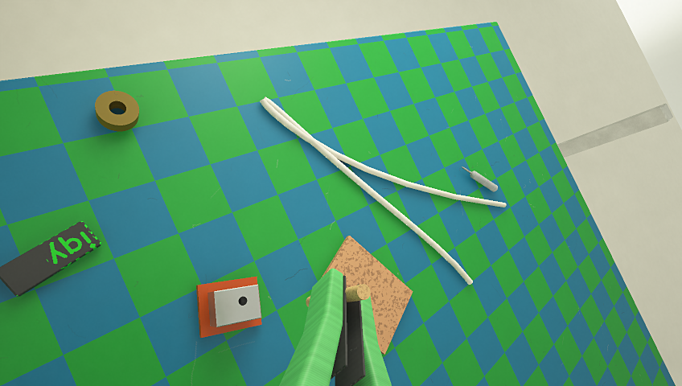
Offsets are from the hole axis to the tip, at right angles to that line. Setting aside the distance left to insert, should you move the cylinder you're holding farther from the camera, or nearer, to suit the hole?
Nearer

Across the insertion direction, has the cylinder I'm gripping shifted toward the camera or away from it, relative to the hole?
It has shifted away from the camera.

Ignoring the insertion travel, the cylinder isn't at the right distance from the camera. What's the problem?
It's too far from the camera.

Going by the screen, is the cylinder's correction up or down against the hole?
The correction is up on the screen.

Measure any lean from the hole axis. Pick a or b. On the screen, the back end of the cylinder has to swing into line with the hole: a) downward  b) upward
a

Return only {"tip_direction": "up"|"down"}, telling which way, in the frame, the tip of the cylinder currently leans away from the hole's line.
{"tip_direction": "down"}

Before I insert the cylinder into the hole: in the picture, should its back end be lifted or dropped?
Dropped

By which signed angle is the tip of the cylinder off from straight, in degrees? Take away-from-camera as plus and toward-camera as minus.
+5°
